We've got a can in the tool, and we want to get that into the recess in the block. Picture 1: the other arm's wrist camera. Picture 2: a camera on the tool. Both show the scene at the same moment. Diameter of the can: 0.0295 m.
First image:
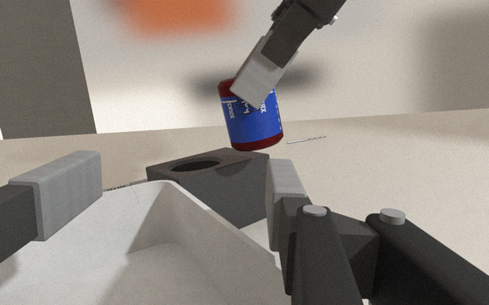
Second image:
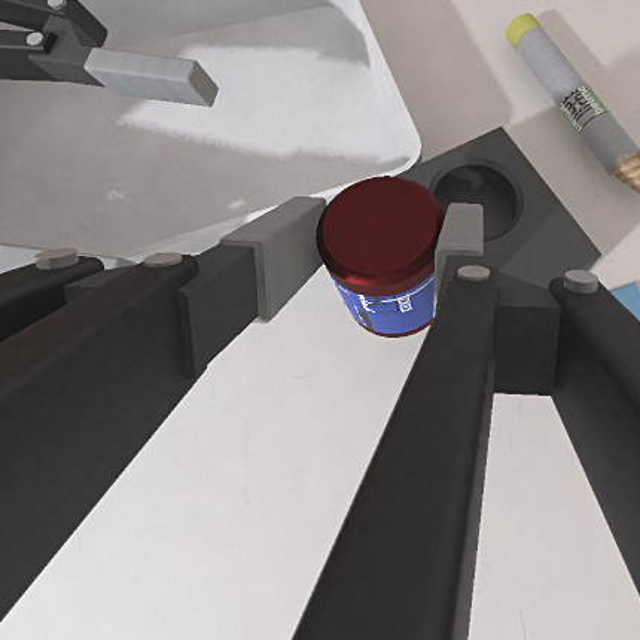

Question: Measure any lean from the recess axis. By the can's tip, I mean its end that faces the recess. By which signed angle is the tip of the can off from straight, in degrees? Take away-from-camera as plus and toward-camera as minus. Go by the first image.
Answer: +4°
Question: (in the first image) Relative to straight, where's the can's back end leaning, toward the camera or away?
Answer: It's leaning toward the camera.
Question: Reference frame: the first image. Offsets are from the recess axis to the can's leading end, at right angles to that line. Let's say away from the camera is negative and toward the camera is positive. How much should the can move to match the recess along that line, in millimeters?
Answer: -24 mm
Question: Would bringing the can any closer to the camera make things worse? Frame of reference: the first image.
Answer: Yes
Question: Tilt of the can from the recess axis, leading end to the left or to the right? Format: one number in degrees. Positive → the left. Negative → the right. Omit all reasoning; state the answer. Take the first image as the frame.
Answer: -6
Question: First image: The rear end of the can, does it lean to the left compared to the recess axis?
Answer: yes
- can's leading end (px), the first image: (258, 143)
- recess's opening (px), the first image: (195, 163)
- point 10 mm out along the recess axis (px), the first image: (192, 148)
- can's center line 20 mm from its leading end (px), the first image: (250, 108)
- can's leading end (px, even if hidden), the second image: (399, 289)
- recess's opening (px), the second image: (475, 197)
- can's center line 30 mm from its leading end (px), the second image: (384, 238)
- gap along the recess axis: 12 mm
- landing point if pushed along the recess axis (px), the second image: (401, 301)
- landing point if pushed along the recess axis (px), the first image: (260, 164)
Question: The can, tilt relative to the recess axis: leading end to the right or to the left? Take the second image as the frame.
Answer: right
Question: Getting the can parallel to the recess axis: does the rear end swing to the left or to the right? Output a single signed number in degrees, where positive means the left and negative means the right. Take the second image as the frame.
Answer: -4
